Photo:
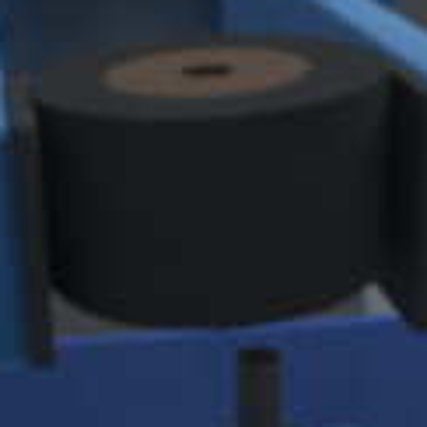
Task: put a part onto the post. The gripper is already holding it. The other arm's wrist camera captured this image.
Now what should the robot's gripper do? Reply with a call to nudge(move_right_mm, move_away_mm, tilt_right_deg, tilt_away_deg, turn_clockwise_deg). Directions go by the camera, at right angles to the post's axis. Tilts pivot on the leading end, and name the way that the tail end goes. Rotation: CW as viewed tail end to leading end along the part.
nudge(4.2, -2.3, 1, 0, 0)
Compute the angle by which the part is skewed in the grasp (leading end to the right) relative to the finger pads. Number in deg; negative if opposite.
1
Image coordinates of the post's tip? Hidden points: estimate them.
(258, 355)
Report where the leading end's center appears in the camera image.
(214, 267)
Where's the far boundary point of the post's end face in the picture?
(257, 346)
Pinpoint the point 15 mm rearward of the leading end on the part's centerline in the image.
(208, 115)
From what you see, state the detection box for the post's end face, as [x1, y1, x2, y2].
[235, 346, 281, 365]
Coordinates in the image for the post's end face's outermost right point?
(281, 355)
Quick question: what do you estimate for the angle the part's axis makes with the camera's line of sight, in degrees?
70°
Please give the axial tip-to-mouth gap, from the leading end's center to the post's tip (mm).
8.5 mm
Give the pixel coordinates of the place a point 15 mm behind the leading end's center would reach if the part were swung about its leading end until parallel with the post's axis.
(212, 115)
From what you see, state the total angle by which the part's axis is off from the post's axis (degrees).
1°
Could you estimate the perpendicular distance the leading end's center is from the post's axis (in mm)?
4.8 mm
